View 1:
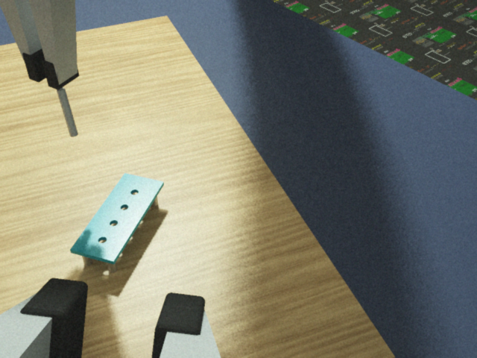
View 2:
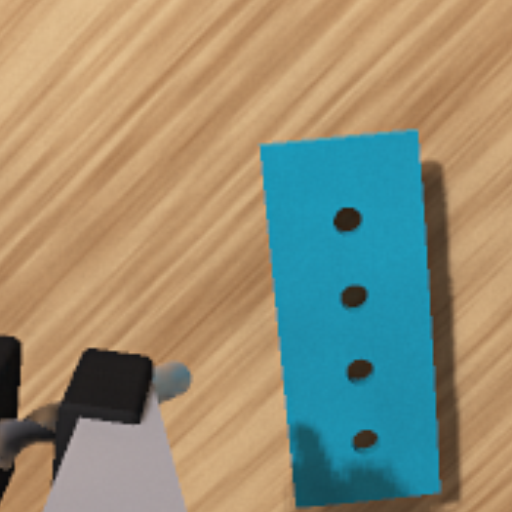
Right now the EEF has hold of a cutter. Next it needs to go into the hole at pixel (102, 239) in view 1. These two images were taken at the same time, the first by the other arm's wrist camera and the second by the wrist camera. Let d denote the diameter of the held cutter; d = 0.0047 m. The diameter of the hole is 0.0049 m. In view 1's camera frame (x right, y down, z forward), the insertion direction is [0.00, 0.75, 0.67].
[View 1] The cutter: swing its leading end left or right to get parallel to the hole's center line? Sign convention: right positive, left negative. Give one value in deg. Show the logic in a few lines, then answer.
Leading end at (74, 135)
20 mm back along its center line: (64, 101)
If it were straight, that would be at (67, 106)
The difference has a component of 2.1 px left
At about 1.91 px/mm, that's 2.1 / 1.91 = 1.1 mm
Its back end leans asin(1.1 / 20) = 3° that way, so its leading end points right
Final answer: -3

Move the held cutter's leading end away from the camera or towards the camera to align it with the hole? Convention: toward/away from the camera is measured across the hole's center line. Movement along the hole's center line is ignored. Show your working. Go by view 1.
View 1: leading end at (74, 135), hole at (102, 239)
View 2: leading end at (176, 377), hole at (365, 442)
Let g be the gap along the axis, d the offset away from view 1's camera, and s the offset to the right in view 1
s ≈ -2.1 mm
In view 1 it looks 60.0 mm out along the axis: 0.7 g + 0.72 d = 60.0
In view 2 it looks -13.6 mm out along the axis: 0.43 g - 0.78 d - 0.45 s = -13.6
Solving: g = 42.5 mm, d = 42.1 mm
Final answer: Towards

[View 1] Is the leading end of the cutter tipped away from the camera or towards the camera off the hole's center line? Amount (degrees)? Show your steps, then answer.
If it were straight, the cutter would be seen about 54° from end-on
It's seen about 74° from end-on
Its back end leans 74 - 54 = 20° away from the camera, so its leading end points towards the camera
Final answer: Towards, 20°

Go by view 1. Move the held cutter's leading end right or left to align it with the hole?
Right

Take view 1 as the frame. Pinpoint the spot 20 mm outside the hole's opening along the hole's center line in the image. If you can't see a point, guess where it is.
(96, 214)

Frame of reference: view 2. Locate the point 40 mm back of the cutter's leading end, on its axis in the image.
(39, 430)

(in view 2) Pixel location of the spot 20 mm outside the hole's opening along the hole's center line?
(376, 493)

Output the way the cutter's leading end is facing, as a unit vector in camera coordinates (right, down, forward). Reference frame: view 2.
[0.28, 0.06, 0.96]

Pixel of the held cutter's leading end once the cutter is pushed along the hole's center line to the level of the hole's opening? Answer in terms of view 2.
(193, 286)

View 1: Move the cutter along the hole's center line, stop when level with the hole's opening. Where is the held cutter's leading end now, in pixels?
(87, 192)
